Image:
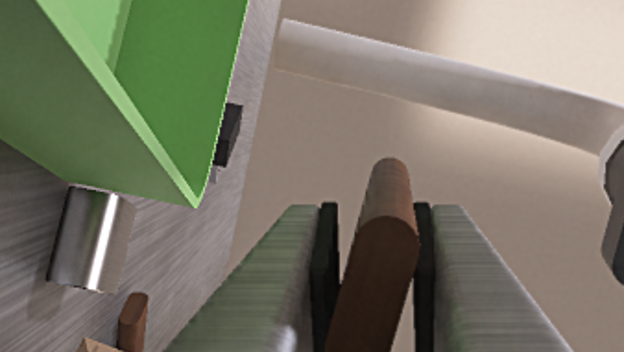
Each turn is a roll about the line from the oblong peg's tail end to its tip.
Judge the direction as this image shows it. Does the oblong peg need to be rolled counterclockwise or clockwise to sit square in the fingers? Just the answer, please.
Counterclockwise
